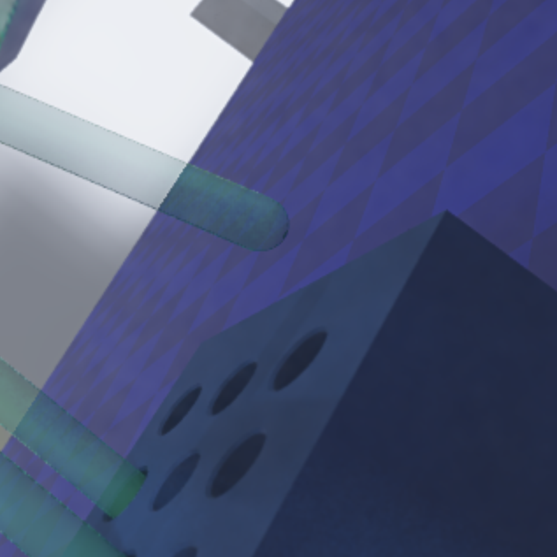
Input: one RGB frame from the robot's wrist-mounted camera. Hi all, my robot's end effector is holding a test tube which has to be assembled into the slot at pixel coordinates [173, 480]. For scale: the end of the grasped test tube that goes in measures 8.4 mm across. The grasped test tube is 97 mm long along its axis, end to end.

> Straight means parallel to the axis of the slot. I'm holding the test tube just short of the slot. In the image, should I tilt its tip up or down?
Down
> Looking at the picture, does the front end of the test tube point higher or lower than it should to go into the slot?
higher
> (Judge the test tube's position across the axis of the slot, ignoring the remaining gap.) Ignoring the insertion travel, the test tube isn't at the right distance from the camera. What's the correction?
Bring it closer to the camera.
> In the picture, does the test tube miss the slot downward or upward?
It misses upward in the picture.
